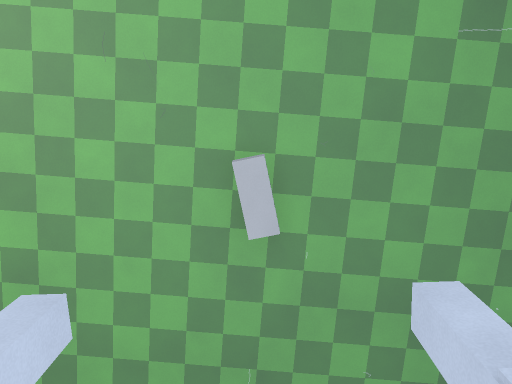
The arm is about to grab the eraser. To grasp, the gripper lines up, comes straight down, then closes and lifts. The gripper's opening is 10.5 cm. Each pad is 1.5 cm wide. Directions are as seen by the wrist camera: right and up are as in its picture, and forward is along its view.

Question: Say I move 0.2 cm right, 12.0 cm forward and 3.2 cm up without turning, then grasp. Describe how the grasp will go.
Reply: The fingers miss it, and close on air.

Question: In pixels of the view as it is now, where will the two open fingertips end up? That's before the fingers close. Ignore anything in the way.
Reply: [163, 201] and [338, 195]

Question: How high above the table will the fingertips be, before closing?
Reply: 1.5 cm

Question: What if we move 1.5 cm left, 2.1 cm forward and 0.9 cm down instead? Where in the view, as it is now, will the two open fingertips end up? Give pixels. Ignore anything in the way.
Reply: [55, 321] and [346, 313]

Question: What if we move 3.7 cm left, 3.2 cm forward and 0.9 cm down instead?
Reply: [13, 312] and [283, 304]
